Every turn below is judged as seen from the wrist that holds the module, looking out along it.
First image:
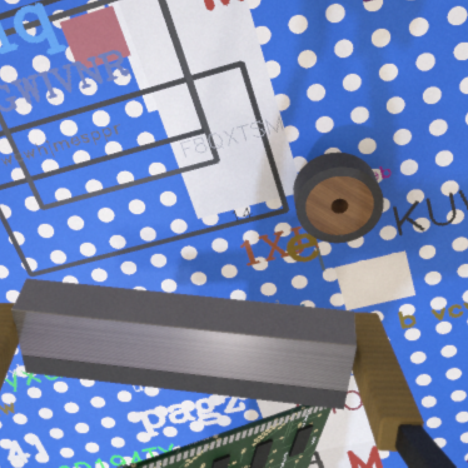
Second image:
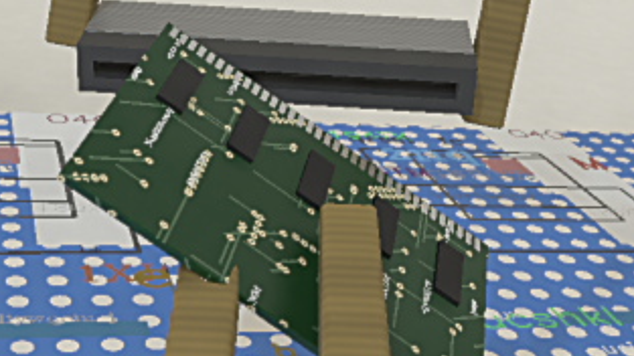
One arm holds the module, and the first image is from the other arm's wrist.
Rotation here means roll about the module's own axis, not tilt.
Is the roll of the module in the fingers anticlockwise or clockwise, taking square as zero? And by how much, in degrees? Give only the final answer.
Clockwise, 32°
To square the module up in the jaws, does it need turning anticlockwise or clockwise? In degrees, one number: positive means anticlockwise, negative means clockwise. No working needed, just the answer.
+32
